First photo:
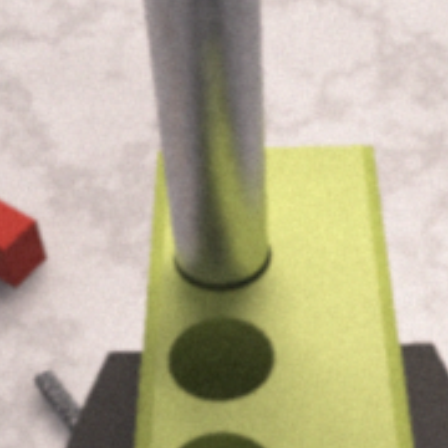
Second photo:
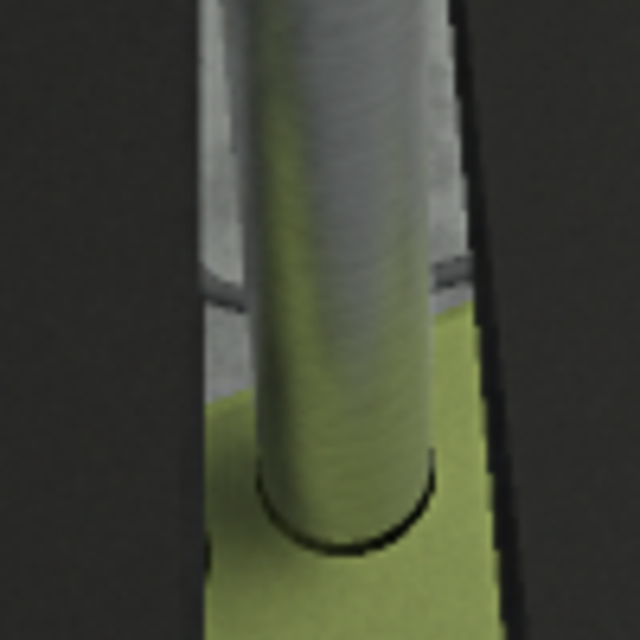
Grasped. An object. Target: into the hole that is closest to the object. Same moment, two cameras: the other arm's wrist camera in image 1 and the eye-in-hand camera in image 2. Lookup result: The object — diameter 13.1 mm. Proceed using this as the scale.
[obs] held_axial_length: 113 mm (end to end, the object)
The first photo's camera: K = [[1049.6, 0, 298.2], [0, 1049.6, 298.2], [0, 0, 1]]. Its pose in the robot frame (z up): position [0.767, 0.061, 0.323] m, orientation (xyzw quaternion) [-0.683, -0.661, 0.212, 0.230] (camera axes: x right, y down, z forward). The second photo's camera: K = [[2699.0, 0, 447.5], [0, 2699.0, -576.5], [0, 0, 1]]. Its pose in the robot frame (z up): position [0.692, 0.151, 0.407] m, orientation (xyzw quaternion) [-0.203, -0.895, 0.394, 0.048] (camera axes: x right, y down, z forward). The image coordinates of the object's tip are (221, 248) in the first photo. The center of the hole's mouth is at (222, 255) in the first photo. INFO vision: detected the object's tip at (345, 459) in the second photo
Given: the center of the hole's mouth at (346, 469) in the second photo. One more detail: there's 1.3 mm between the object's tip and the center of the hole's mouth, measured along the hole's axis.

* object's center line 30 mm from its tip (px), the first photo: (207, 71)
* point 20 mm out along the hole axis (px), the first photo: (214, 145)
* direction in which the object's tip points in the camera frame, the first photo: [0.00, 0.66, 0.75]
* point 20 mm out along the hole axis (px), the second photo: (339, 328)
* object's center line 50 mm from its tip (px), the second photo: (327, 63)
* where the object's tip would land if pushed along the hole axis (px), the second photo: (345, 468)
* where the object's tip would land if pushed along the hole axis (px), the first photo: (222, 255)
